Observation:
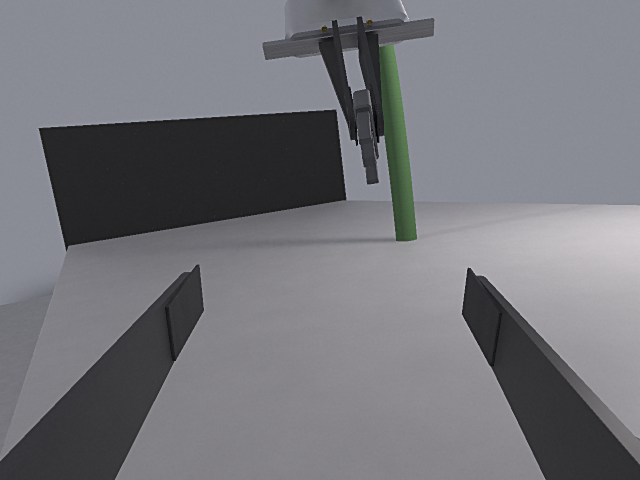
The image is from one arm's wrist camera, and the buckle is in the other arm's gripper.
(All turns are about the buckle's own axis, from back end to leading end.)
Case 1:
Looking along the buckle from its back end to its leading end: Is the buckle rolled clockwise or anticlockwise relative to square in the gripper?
clockwise
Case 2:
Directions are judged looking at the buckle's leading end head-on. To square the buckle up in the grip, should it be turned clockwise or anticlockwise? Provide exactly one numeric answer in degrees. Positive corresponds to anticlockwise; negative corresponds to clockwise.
-6
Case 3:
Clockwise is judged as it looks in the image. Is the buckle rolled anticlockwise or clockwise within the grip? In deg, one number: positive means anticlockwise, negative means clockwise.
6
